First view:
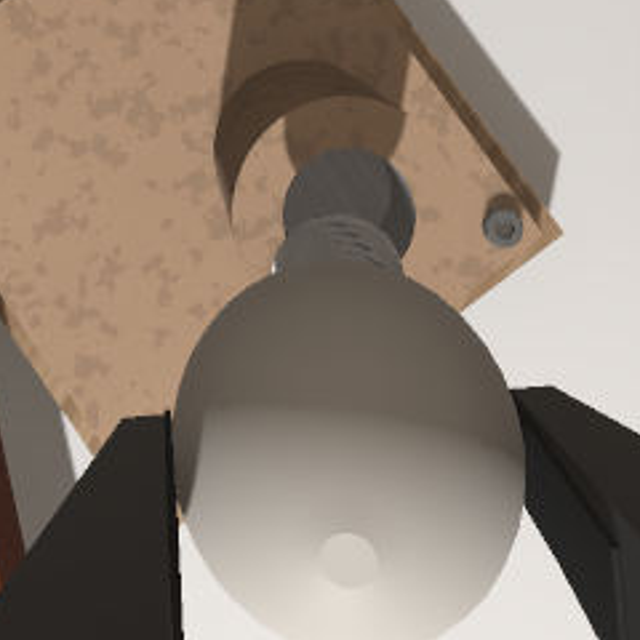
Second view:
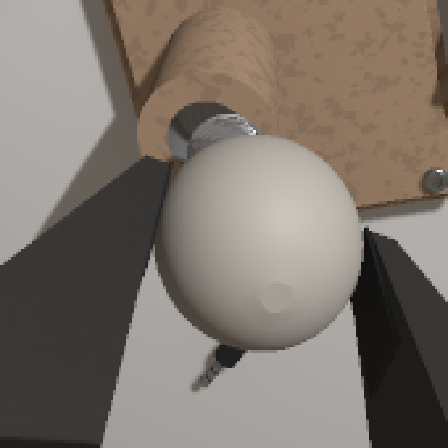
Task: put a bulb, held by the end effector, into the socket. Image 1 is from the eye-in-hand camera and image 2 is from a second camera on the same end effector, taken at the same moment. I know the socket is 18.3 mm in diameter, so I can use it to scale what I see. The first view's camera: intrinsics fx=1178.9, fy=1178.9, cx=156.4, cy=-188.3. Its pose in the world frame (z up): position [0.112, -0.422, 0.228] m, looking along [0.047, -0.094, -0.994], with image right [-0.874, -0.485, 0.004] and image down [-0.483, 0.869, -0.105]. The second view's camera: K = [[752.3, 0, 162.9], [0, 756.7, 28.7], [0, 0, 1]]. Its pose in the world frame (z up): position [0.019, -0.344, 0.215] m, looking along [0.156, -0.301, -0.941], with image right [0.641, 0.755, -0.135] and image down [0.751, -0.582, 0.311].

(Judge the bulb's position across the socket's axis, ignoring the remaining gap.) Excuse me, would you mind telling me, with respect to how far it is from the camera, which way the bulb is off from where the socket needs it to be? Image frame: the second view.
Too near the camera
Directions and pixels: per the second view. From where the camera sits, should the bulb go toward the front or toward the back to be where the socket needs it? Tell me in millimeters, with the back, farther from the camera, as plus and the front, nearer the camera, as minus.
+4 mm
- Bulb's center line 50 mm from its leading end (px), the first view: x=347, y=532
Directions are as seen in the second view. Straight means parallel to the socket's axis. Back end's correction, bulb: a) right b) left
b
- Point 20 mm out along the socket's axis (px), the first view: x=376, y=254
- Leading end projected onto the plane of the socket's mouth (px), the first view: x=325, y=251
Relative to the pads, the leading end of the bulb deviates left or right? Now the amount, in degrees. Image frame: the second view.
Left, 9°
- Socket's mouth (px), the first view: x=349, y=215
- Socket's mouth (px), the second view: x=207, y=139
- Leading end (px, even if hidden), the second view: x=225, y=150
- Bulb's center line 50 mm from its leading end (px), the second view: x=271, y=283
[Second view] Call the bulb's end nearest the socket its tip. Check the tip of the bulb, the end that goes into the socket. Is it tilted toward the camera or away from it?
Away from it
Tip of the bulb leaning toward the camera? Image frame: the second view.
No
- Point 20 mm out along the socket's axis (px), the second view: x=198, y=183
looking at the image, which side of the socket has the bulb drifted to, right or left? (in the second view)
right
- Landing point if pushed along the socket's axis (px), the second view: x=228, y=126
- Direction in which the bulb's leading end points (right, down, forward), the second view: [-0.05, -0.22, 0.97]
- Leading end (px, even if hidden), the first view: x=338, y=275
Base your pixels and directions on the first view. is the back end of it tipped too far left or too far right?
left
